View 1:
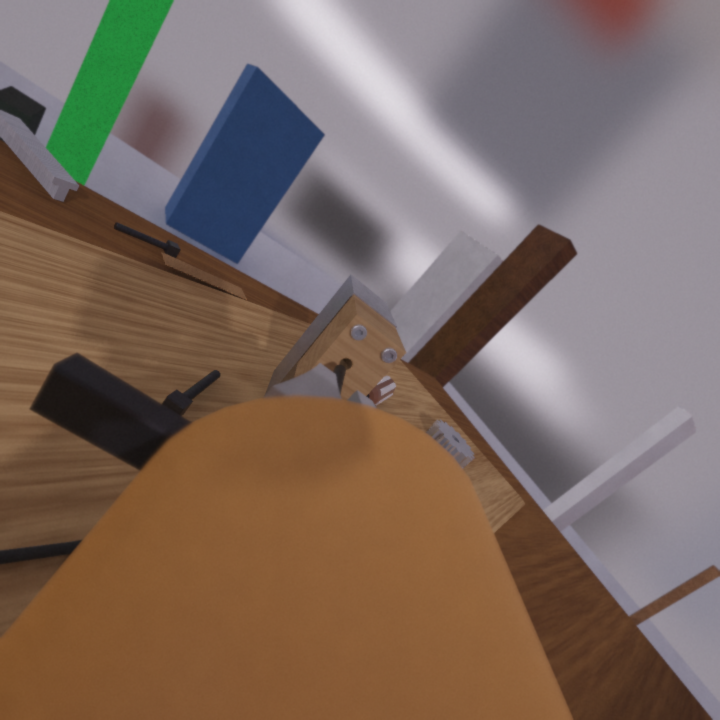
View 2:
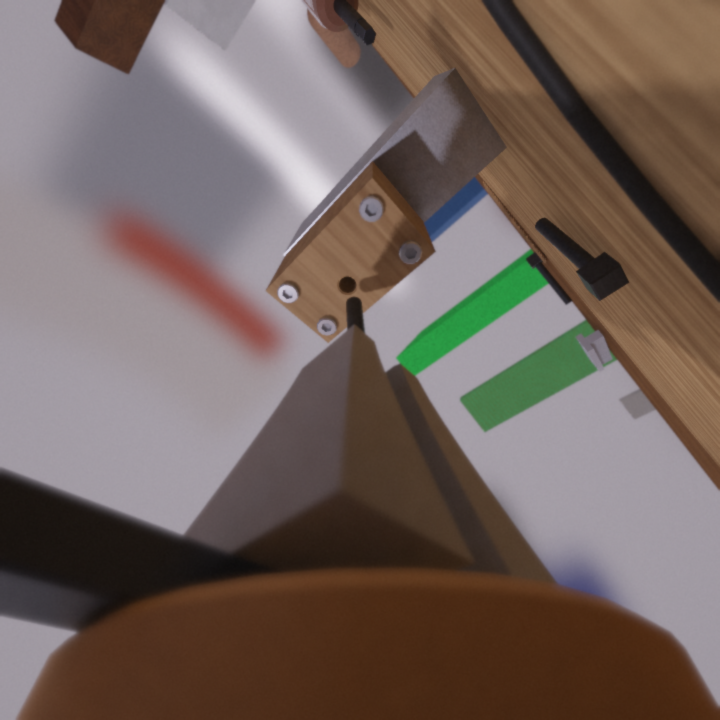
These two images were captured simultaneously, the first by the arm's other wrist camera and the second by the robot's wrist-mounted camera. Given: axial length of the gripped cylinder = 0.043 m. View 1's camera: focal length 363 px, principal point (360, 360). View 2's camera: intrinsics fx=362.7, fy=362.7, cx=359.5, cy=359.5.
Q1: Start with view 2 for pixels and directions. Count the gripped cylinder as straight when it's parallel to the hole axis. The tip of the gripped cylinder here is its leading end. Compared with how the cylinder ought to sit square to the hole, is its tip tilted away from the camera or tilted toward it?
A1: Toward it

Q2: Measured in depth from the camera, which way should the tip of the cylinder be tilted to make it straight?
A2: Away from the camera

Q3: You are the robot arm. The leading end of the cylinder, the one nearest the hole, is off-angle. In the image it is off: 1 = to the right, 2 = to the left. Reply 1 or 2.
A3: 2

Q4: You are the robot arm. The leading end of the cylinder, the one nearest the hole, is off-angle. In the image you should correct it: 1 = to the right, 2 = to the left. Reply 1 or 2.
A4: 1

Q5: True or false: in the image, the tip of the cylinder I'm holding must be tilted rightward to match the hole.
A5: True

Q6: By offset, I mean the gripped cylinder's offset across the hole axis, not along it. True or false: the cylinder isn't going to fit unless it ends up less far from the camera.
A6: True

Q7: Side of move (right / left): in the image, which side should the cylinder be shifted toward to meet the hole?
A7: Left

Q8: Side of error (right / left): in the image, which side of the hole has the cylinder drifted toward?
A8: Right

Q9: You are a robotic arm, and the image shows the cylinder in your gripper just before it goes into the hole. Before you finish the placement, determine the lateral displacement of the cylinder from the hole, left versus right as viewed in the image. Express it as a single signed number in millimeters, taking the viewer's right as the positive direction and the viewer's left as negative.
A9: +3 mm
